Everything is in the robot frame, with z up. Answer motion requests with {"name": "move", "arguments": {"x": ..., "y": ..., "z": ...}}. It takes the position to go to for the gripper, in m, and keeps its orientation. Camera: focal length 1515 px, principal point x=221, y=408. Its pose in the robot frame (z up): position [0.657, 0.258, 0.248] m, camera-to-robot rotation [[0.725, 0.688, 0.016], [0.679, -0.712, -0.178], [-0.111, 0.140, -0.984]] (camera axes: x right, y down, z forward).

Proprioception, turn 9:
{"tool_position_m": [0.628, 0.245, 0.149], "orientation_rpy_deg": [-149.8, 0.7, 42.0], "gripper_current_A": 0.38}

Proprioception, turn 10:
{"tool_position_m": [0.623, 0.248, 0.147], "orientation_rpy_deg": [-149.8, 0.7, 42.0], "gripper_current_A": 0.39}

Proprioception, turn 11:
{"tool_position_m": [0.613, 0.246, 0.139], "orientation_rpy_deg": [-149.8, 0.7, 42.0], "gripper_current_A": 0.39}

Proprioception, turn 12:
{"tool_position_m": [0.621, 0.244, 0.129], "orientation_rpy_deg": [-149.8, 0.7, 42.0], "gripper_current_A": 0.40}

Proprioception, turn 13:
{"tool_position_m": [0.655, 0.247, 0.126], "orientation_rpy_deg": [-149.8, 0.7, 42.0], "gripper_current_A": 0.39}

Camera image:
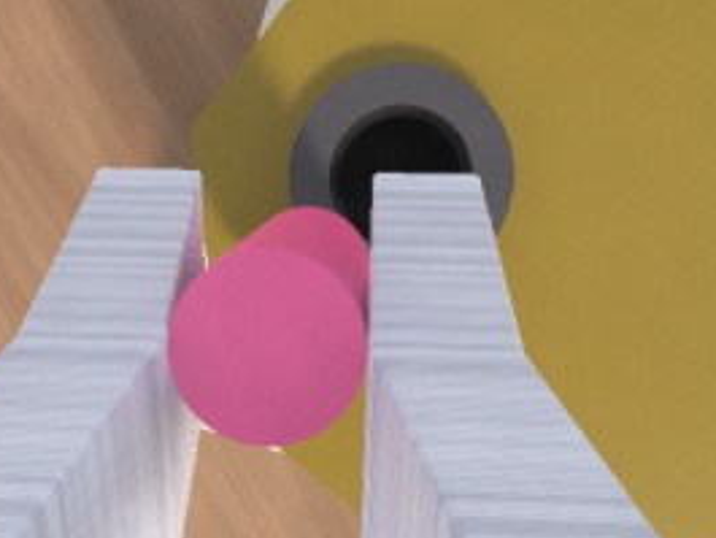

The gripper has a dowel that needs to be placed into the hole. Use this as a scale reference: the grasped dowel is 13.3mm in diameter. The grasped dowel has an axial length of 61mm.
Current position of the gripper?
[0.655, 0.247, 0.126]

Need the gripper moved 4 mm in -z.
{"name": "move", "arguments": {"x": 0.655, "y": 0.247, "z": 0.122}}

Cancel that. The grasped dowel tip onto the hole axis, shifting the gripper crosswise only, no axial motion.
{"name": "move", "arguments": {"x": 0.655, "y": 0.261, "z": 0.126}}
